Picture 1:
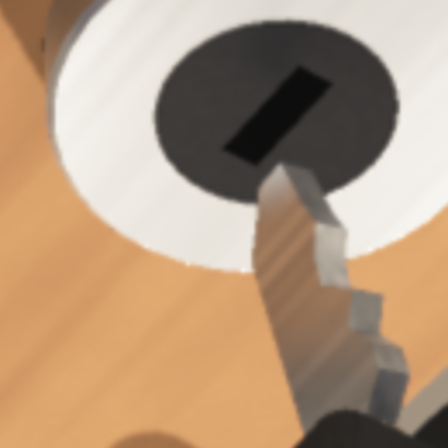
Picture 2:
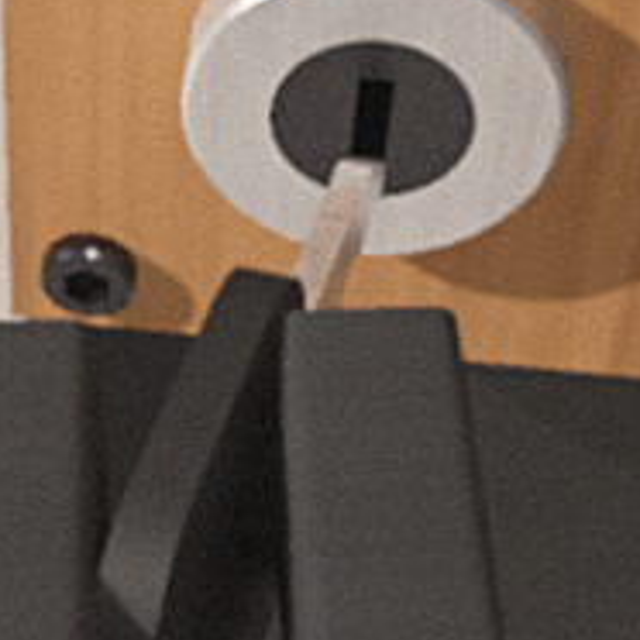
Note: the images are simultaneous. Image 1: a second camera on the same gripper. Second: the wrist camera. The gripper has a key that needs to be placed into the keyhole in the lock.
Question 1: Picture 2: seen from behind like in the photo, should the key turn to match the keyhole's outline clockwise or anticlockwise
clockwise
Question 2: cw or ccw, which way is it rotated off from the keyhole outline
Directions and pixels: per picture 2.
ccw
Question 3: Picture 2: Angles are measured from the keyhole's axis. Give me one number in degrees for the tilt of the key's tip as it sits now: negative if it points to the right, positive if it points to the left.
-12°
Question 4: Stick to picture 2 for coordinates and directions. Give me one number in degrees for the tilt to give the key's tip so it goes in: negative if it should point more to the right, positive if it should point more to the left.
+12°
